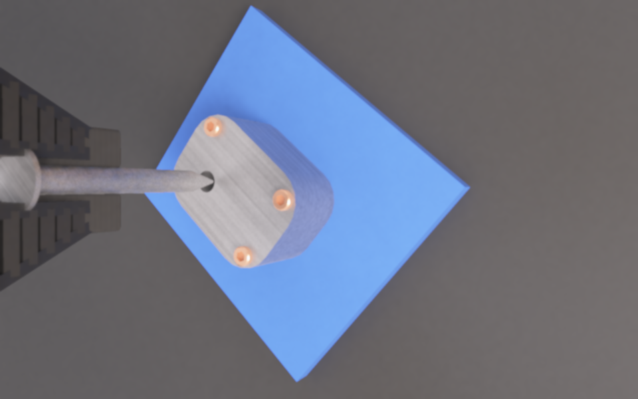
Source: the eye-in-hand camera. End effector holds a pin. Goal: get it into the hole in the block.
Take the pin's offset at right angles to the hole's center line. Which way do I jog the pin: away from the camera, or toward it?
away
